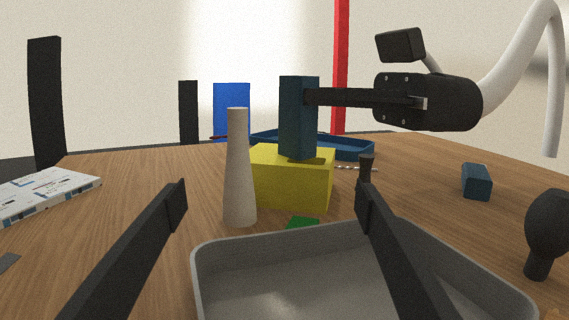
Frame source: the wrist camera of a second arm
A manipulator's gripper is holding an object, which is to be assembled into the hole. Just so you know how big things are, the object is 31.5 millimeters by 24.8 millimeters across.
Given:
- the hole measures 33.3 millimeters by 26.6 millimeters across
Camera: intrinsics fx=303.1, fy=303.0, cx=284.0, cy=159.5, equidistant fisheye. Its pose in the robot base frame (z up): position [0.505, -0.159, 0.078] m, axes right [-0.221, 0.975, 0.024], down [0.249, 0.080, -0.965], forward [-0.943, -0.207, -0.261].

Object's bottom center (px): [296, 155]
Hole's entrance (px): [306, 160]
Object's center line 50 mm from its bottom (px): [298, 102]
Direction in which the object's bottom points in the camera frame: [-0.02, 0.96, 0.28]
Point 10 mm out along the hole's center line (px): [307, 149]

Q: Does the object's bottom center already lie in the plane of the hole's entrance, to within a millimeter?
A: Yes
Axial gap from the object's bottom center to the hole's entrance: 0.5 mm
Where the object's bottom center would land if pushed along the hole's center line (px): [296, 155]

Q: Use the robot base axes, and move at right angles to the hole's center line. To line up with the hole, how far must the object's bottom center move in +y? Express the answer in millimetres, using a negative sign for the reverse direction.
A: 11.5

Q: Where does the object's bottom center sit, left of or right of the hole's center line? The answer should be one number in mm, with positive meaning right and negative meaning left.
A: -9.3

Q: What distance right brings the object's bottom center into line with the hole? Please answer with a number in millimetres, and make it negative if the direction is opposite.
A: 9.3

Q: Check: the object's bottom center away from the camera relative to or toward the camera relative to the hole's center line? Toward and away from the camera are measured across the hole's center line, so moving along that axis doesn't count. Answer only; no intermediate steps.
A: Away

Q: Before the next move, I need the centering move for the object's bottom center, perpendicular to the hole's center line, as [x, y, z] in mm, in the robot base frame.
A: [12.8, 11.5, 0.0]

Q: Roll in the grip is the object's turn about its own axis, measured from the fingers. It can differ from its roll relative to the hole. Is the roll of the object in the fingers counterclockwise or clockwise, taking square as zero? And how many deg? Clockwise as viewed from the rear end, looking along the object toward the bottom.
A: Counterclockwise, 22 degrees

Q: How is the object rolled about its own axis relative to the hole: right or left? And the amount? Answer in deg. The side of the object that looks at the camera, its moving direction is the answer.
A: Left, 35 degrees

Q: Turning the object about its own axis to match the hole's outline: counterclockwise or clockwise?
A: Counterclockwise

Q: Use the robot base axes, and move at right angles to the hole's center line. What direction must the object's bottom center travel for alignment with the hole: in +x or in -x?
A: +x

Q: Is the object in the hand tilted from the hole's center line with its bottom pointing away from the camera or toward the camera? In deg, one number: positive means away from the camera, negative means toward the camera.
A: 1

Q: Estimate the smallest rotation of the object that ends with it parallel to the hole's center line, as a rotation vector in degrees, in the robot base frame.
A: [0, -1, 0]
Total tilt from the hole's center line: 1 degree
